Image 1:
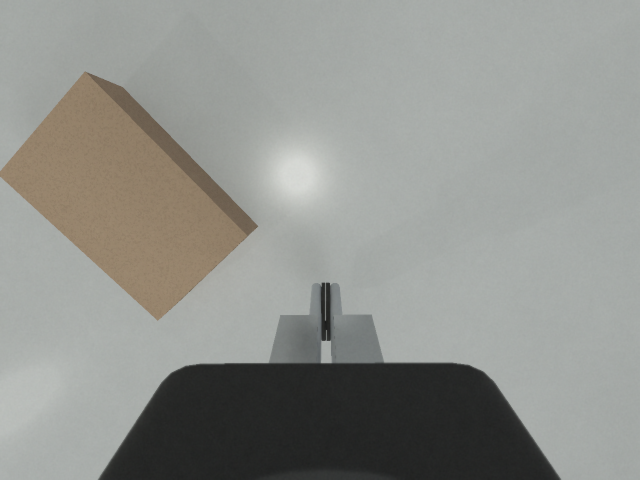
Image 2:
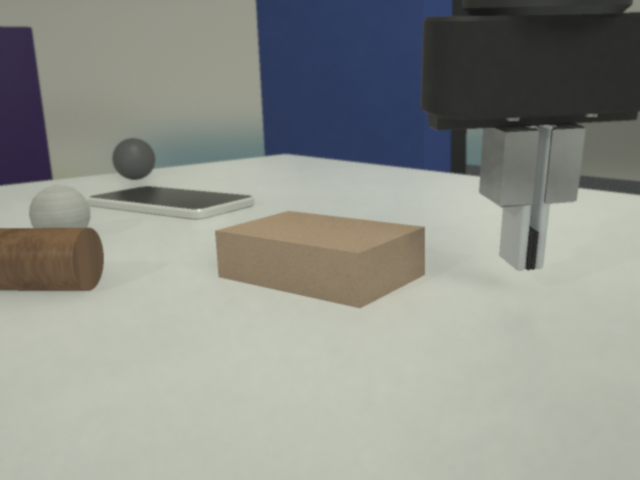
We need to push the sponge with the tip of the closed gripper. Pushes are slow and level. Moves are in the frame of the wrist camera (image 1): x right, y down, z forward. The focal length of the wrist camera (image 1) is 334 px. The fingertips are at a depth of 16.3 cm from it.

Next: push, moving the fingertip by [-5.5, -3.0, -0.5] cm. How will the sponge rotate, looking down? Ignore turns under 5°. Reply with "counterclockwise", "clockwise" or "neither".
neither

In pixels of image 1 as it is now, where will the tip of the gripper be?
[209, 240]

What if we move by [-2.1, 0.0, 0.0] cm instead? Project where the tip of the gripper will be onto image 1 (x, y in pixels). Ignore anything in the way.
[282, 301]

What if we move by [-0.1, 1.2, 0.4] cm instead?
[323, 324]

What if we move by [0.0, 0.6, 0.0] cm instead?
[325, 312]
